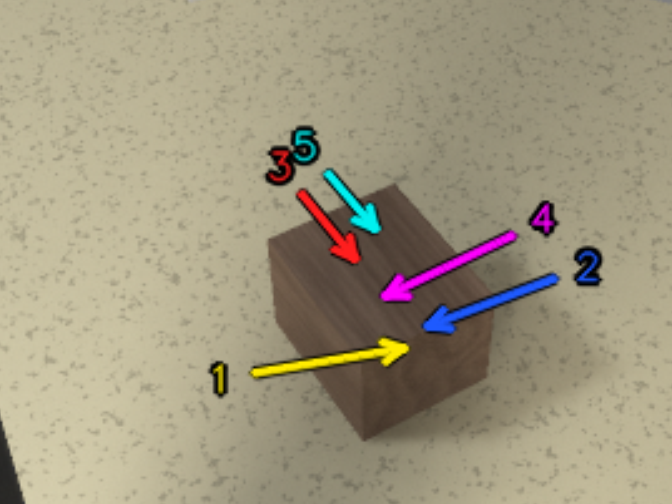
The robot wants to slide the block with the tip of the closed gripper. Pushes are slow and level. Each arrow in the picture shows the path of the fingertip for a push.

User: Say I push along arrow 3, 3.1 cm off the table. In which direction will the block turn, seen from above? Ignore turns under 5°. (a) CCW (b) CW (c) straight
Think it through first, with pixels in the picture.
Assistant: The push goes from (301, 193) to (354, 258).
In the picture, it goes mostly down.
The center of mass is at (379, 309). Projected to the push's height, it's at (378, 288).
The push's line passes through the center of mass.
Pushing down, through the center of mass, slides it with almost no turn.
Answer: c
